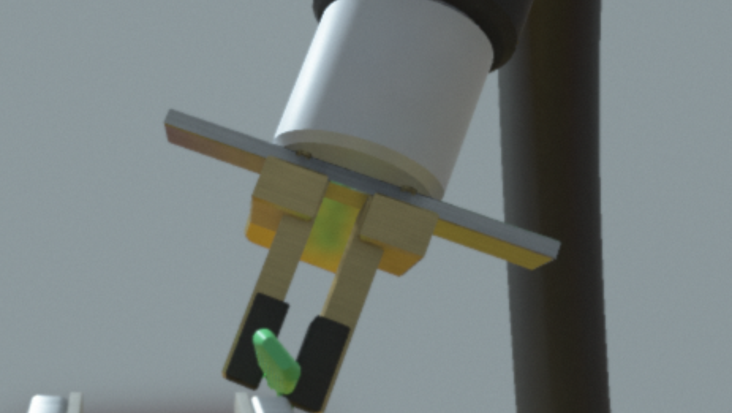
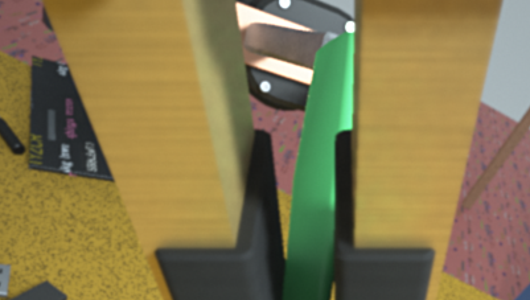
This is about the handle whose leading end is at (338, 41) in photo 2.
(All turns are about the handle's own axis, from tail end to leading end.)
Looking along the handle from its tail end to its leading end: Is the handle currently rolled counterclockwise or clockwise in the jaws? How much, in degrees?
Counterclockwise, 30.0 degrees
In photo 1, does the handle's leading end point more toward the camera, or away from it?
Toward
